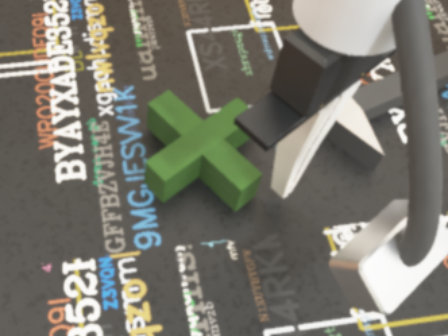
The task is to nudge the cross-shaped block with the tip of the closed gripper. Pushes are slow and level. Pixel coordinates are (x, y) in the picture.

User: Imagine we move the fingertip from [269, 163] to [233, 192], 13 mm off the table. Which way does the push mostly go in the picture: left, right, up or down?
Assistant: left

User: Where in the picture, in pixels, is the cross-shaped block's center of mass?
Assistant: [200, 149]

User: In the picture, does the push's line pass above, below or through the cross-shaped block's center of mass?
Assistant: Below it

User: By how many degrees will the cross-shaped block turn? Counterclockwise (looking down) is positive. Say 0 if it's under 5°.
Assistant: -23
